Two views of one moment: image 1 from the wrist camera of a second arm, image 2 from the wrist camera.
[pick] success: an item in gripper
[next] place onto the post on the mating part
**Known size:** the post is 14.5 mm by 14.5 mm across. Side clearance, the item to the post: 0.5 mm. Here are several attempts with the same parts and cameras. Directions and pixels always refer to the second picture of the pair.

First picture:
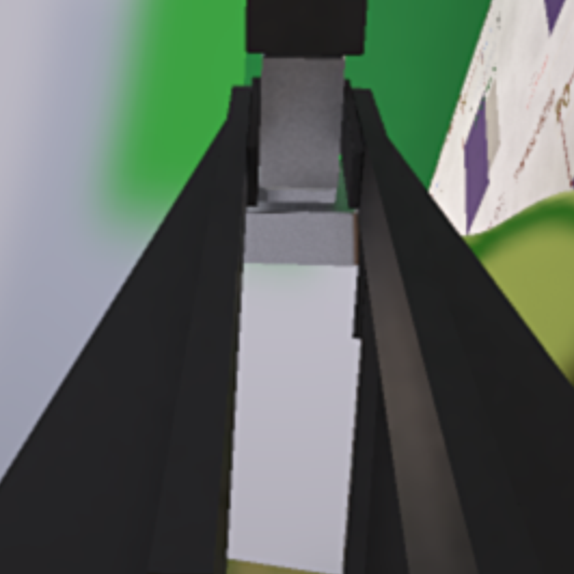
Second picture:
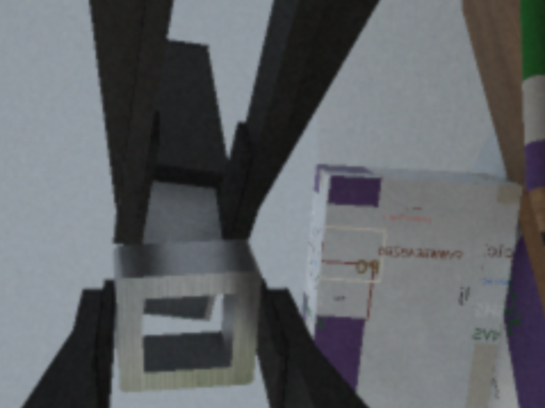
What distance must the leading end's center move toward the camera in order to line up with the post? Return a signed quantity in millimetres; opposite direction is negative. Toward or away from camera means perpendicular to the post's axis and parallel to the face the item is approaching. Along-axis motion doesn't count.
0.1
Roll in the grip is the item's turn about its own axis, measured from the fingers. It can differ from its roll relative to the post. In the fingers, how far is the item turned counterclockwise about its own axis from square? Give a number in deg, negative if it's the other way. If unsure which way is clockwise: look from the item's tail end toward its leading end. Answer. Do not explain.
0
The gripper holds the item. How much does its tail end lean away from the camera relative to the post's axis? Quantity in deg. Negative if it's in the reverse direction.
-3

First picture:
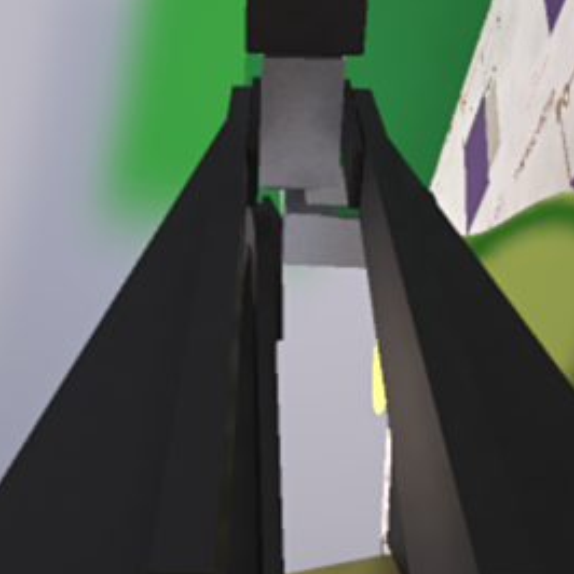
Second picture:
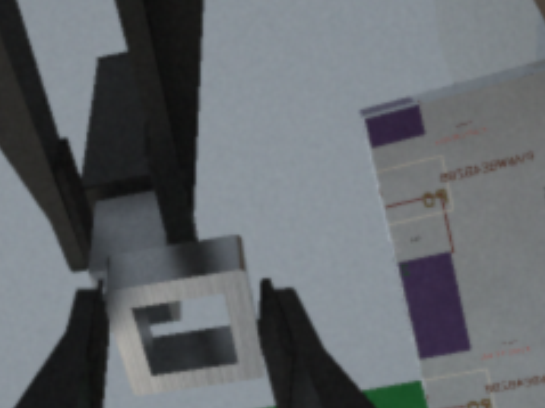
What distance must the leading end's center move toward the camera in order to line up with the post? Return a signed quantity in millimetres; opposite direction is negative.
-2.1
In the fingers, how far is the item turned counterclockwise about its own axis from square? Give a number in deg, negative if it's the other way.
12
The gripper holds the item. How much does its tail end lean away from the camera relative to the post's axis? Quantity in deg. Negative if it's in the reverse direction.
0

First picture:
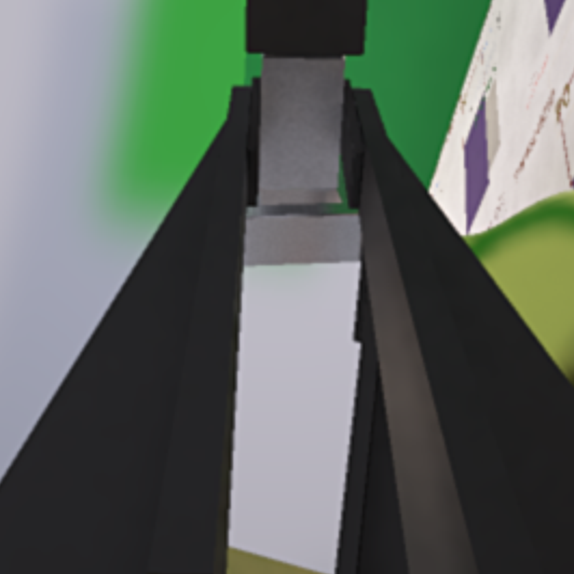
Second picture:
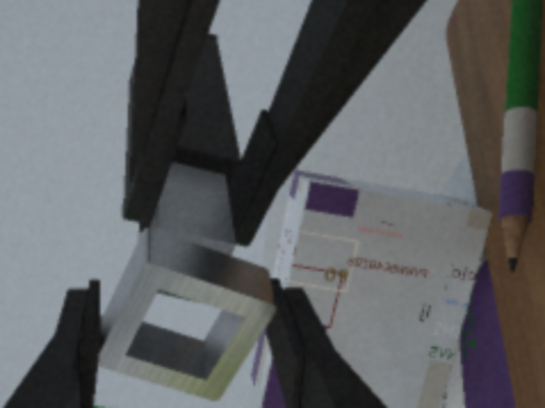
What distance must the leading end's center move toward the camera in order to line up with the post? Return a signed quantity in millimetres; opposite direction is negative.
3.0
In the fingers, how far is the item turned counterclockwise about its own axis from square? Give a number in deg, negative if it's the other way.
-22
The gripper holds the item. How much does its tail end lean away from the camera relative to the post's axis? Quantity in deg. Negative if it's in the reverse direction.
-1

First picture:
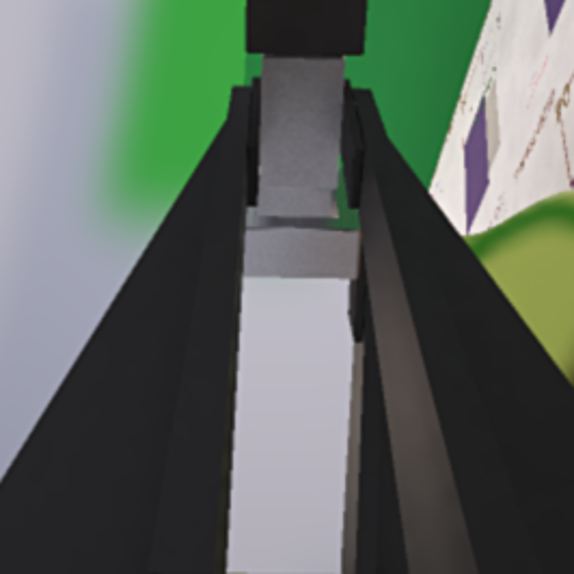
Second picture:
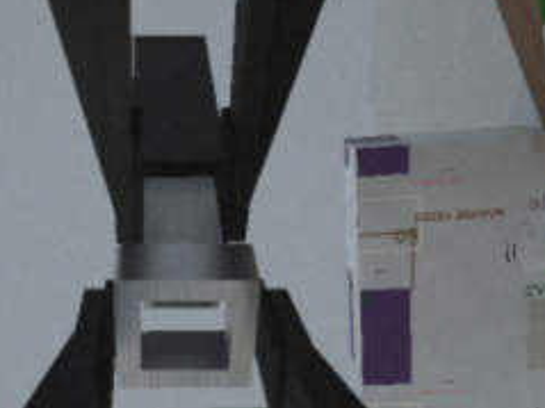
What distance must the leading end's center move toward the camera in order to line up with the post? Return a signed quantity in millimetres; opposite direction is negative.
0.0
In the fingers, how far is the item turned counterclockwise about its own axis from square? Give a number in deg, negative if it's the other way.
0
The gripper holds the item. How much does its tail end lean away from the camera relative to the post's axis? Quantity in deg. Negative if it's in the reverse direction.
0

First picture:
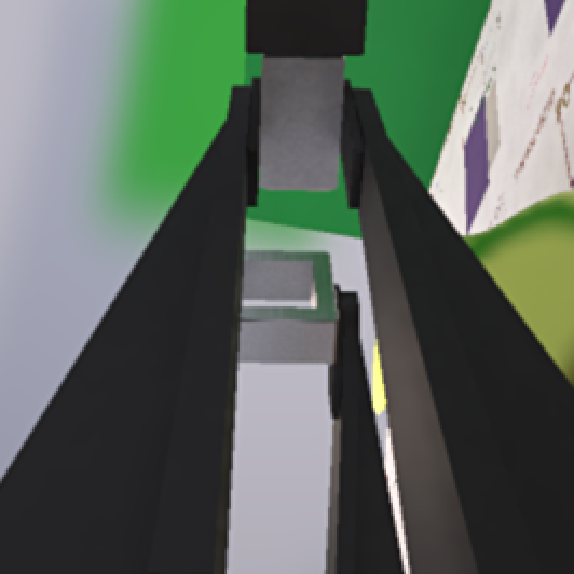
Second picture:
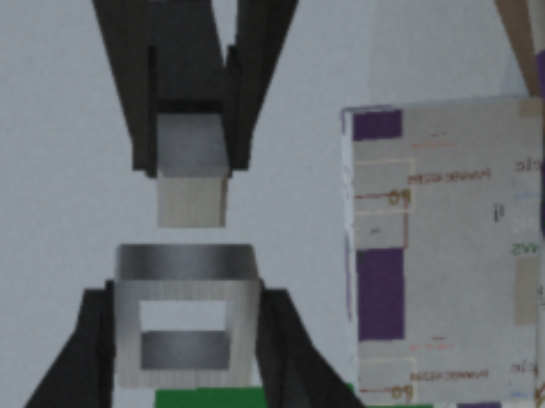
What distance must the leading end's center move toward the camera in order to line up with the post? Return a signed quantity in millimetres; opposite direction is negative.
3.0
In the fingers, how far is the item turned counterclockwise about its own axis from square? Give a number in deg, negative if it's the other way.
0
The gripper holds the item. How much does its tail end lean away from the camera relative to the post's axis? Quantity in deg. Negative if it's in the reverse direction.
0

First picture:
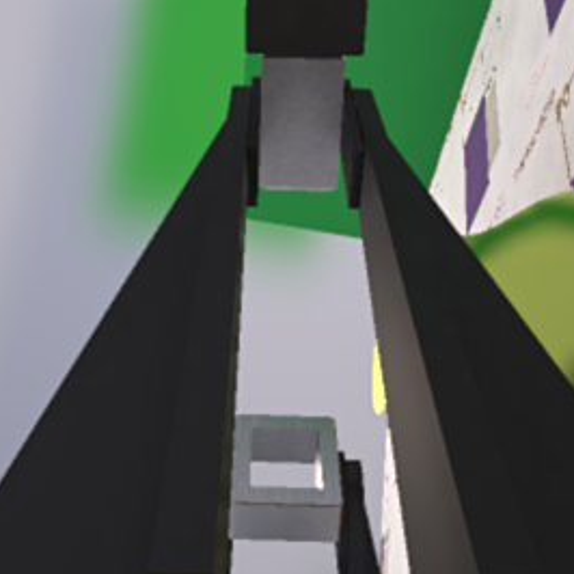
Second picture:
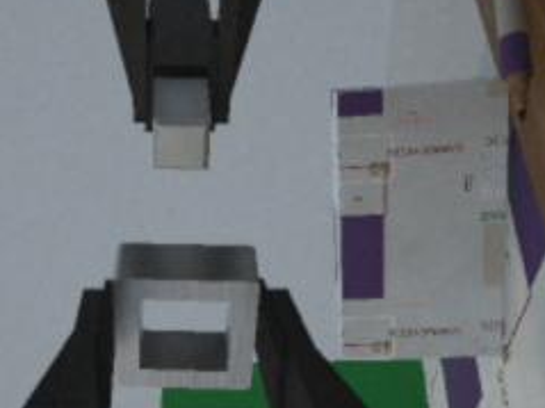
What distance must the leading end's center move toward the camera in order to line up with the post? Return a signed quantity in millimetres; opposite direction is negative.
-4.8
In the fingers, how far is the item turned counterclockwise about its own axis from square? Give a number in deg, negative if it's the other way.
0
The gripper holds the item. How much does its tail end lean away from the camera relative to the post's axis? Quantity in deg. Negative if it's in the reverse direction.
0
